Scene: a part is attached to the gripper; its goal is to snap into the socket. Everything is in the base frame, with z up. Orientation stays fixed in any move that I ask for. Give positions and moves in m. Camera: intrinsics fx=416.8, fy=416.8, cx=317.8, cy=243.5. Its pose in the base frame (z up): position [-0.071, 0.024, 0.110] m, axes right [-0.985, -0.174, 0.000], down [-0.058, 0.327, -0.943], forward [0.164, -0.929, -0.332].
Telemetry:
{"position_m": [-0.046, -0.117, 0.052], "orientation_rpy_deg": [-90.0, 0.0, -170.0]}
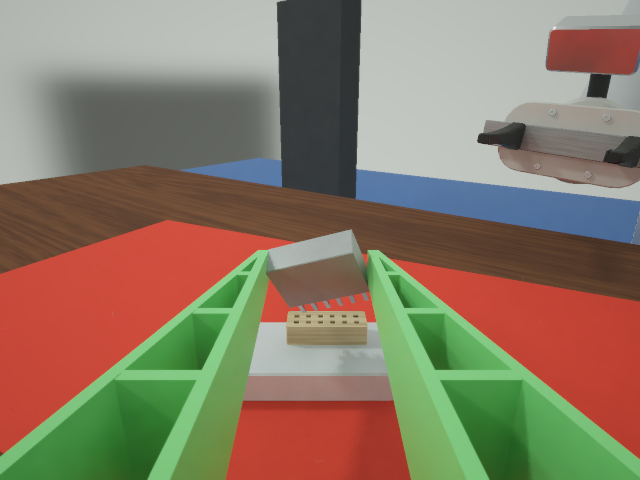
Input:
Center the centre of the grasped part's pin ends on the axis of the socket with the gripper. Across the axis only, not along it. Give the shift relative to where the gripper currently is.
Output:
[0.005, -0.009, 0.000]
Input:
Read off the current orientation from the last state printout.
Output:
[-90.0, 0.0, -170.0]
